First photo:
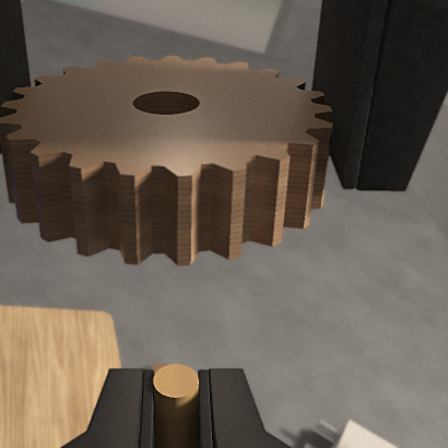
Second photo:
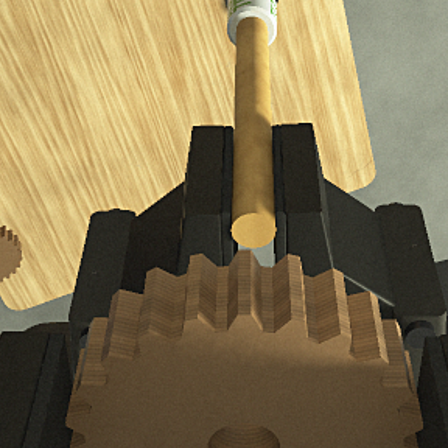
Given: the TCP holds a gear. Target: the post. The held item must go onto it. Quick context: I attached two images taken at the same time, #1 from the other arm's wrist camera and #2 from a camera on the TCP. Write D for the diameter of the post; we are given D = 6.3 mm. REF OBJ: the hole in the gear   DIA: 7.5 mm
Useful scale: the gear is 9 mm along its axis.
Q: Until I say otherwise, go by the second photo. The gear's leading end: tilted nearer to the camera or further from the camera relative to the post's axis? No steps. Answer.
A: Further
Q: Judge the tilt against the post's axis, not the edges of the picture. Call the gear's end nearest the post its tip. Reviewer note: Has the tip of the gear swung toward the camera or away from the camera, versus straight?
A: The tip has swung 1.5° away from the camera.
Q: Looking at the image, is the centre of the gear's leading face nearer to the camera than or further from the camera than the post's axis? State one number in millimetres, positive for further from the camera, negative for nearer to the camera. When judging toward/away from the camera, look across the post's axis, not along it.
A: -3.4
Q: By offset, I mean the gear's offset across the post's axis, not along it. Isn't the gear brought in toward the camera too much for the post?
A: Yes
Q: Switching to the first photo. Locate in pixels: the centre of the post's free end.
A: (176, 380)
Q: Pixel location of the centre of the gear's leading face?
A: (166, 178)
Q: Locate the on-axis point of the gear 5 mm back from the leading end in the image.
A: (166, 139)
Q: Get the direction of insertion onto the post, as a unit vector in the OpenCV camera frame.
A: [0.00, 0.85, 0.52]
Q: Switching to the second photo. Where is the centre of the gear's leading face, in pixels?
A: (244, 378)
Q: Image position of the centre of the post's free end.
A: (253, 230)
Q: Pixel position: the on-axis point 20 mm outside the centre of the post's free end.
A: (254, 334)
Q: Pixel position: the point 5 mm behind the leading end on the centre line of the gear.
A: (244, 413)
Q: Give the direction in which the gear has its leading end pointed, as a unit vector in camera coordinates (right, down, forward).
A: [0.01, -0.52, 0.85]
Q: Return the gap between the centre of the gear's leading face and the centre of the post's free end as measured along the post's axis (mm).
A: 30.0 mm
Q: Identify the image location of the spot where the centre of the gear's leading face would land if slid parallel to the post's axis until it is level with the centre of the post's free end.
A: (244, 211)
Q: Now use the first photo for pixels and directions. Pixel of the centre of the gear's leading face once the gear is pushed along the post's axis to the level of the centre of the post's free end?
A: (168, 362)
